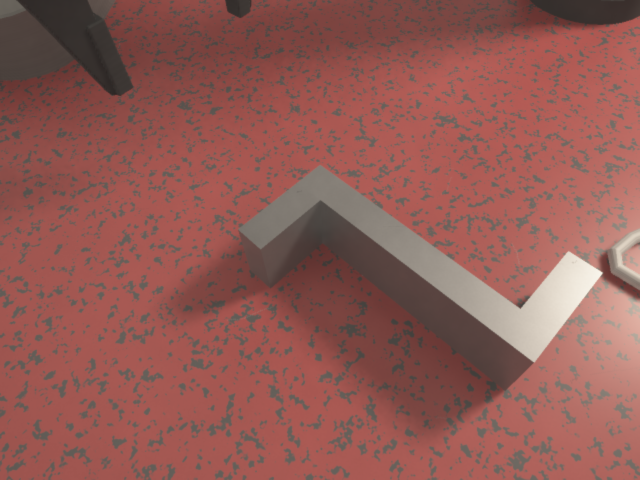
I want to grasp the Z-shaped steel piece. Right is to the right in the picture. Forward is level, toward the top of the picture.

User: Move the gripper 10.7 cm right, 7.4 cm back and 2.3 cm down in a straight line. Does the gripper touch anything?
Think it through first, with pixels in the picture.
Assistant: Path of the gripper's tip: (183, 47) to (459, 220)
Height above the table: 7.8 cm to 5.5 cm
Nothing is in the way.
Answer: No.
